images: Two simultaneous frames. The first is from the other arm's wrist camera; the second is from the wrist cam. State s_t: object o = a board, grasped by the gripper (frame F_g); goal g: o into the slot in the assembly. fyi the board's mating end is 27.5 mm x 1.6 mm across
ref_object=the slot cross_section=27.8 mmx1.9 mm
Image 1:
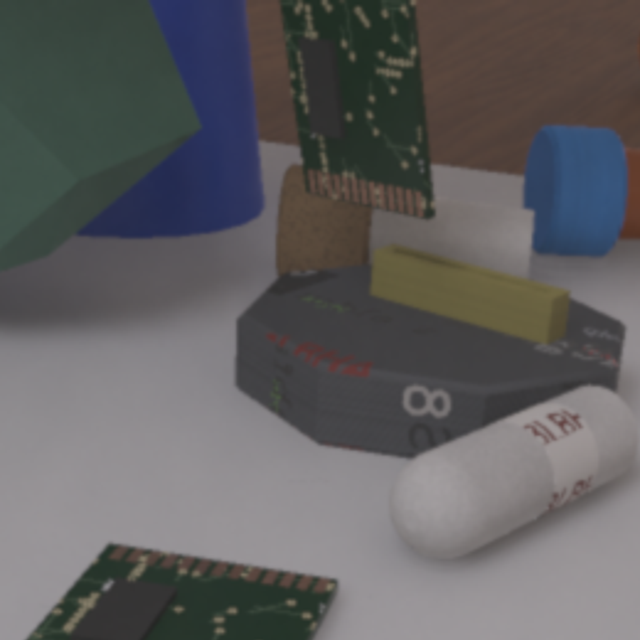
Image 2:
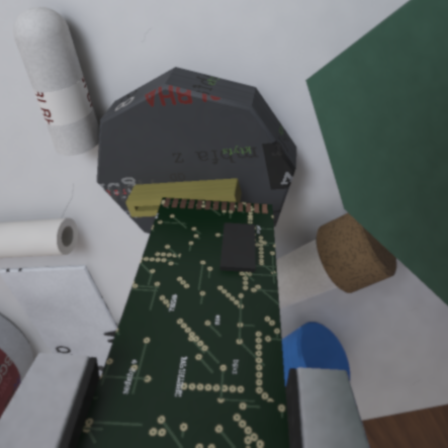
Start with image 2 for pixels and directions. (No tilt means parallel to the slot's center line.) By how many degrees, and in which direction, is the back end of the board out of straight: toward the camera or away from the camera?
10°, toward the camera

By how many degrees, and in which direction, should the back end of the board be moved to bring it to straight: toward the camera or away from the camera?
10°, away from the camera

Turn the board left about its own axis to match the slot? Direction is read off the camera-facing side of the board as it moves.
yes

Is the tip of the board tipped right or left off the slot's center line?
left

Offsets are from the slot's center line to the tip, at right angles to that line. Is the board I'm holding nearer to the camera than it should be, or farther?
It's nearer than it should be.

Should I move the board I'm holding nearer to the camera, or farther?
I should move it farther.

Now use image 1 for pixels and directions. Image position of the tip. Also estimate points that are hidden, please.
x=368, y=205

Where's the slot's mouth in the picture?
x=470, y=270

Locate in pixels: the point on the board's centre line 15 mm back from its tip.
x=356, y=103

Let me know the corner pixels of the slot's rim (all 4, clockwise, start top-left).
x=390, y=250, x=397, y=248, x=553, y=290, x=546, y=292

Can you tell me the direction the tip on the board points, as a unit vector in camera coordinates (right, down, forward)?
[0.09, 0.86, 0.50]

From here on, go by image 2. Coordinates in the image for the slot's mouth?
x=181, y=206

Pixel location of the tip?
x=217, y=203

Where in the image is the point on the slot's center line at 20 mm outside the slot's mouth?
x=160, y=266

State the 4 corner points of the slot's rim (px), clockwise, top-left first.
x=134, y=206, x=228, y=201, x=229, y=206, x=136, y=211

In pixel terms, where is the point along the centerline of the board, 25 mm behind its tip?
x=207, y=277

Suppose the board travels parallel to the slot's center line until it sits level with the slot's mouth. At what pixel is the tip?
x=223, y=181

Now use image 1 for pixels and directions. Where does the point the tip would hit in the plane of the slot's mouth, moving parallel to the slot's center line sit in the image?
x=364, y=259

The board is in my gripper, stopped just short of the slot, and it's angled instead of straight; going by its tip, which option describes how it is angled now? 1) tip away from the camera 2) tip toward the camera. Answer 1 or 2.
1

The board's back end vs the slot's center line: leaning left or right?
left

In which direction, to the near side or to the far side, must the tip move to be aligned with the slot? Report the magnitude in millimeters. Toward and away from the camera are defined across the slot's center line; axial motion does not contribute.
0.4 mm to the near side
